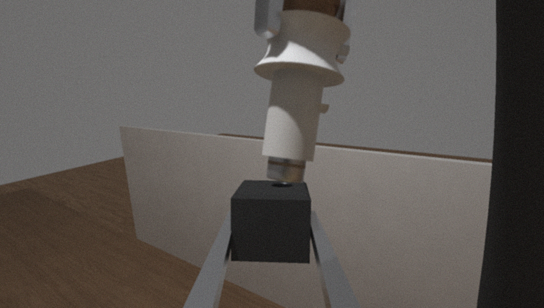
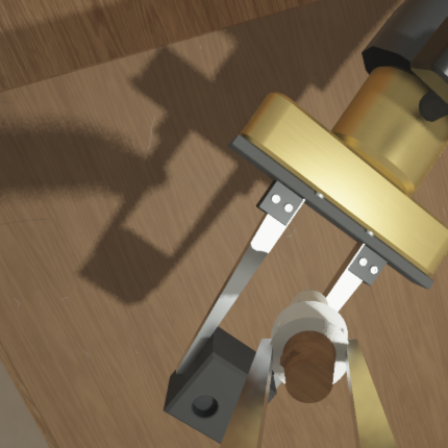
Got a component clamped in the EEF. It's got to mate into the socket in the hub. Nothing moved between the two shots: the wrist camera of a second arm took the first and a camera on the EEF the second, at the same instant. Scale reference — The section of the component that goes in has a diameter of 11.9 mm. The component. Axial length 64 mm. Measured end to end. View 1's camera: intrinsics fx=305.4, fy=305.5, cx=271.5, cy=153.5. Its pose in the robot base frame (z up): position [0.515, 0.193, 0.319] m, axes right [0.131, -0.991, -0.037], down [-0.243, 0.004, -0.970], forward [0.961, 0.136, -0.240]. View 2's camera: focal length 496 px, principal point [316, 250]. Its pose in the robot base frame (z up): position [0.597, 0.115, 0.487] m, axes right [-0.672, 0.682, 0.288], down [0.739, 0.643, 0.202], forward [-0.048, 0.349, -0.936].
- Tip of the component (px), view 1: [284, 179]
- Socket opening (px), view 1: [282, 184]
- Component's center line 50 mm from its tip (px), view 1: [305, 21]
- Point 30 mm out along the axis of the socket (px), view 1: [283, 132]
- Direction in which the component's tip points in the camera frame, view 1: [-0.13, 0.99, 0.00]
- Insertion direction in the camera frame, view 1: [-0.01, 0.99, 0.12]
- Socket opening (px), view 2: [204, 407]
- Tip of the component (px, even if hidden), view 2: [309, 301]
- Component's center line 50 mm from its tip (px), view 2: [309, 359]
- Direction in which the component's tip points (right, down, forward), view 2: [-0.01, -0.29, 0.96]
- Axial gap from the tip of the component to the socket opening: 18.6 mm
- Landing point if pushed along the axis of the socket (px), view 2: [303, 286]
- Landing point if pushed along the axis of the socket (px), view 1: [283, 236]
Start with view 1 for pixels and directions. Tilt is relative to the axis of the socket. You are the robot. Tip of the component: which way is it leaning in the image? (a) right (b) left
b
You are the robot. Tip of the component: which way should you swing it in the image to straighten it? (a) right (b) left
a
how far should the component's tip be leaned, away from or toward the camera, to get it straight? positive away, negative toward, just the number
+6.8°
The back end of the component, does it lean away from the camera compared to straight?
Yes
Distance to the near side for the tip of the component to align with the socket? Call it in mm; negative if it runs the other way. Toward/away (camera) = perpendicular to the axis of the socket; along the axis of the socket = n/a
-77.0
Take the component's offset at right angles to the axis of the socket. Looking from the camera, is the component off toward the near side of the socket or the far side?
Near side
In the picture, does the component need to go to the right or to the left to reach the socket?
It needs to go to the left.
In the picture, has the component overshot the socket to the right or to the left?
It has overshot to the right.
